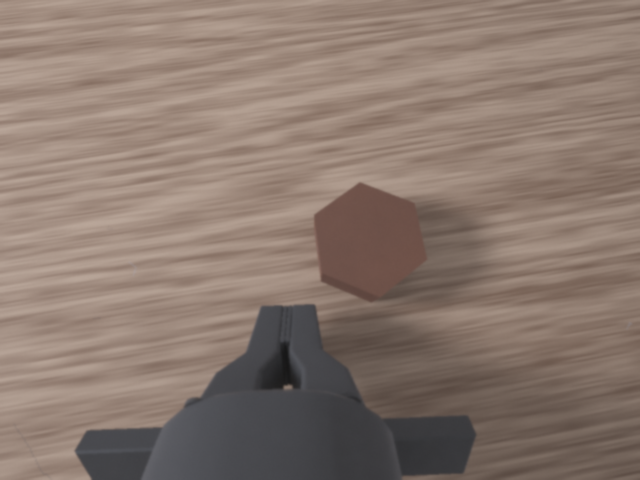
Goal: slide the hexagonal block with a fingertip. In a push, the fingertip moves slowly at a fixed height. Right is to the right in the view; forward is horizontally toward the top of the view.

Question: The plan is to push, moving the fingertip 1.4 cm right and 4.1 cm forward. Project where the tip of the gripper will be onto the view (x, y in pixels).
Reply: (326, 224)

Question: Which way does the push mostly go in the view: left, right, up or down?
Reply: up

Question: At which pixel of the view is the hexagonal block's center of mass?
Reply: (365, 243)

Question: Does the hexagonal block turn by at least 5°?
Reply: Yes.
